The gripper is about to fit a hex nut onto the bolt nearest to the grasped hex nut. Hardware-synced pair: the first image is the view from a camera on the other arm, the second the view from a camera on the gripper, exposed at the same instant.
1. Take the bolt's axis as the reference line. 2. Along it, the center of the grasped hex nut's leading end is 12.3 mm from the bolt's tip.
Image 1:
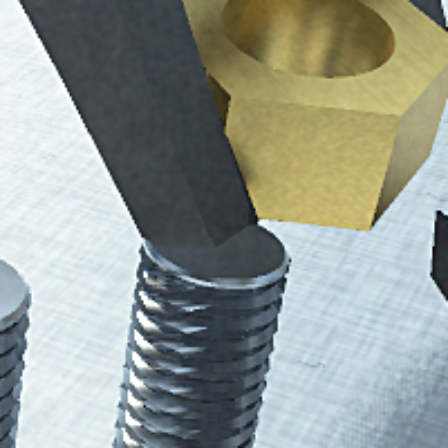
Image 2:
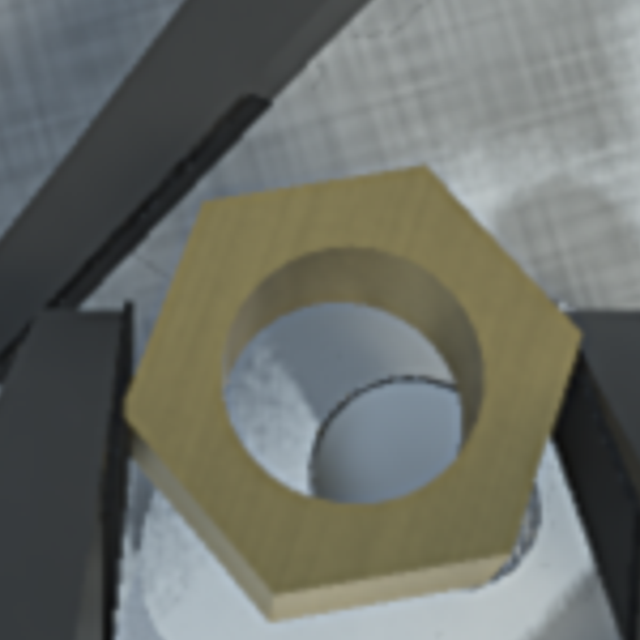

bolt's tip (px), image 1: [216, 243]
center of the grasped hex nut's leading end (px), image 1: [283, 141]
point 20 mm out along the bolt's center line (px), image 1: [247, 66]
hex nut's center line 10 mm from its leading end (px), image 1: [300, 59]
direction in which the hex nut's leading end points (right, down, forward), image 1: [-0.08, 0.81, 0.59]
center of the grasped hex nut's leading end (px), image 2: [341, 419]
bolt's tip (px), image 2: [409, 479]
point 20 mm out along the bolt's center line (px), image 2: [380, 462]
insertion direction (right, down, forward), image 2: [0.18, 0.21, 0.96]
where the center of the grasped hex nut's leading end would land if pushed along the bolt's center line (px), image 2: [361, 432]
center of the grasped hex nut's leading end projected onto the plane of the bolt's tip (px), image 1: [263, 247]

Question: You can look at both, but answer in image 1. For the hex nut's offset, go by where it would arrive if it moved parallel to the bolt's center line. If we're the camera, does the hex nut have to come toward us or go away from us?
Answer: toward us

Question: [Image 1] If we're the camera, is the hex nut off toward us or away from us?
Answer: away from us

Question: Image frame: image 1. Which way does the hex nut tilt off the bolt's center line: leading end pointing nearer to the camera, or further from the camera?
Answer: further

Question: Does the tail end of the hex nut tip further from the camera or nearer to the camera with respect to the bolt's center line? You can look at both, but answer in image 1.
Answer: nearer

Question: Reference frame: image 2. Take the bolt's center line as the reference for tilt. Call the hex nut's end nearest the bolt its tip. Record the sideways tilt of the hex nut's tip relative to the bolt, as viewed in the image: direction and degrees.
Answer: Left, 10°

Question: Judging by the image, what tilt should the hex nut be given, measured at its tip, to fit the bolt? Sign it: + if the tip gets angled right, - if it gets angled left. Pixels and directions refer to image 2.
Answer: 10°

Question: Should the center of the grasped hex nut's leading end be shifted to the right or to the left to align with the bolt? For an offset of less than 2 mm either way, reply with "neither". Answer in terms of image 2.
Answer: right

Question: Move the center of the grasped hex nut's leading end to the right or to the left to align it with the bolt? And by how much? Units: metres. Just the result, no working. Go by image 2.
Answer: right, 0.004 m
